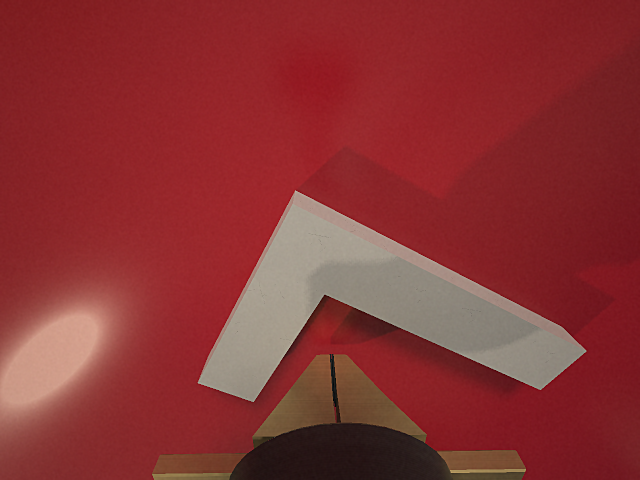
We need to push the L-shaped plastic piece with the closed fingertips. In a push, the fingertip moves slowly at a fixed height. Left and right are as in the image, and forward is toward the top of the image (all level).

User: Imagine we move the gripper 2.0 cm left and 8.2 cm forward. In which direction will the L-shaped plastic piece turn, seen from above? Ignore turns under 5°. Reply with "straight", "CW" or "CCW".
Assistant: CW

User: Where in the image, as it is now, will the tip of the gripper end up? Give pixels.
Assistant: (271, 165)

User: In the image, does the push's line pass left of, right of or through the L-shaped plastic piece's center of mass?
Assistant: Left of it

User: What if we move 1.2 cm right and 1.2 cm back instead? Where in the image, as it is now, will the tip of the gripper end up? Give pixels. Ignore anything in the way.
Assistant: (358, 376)
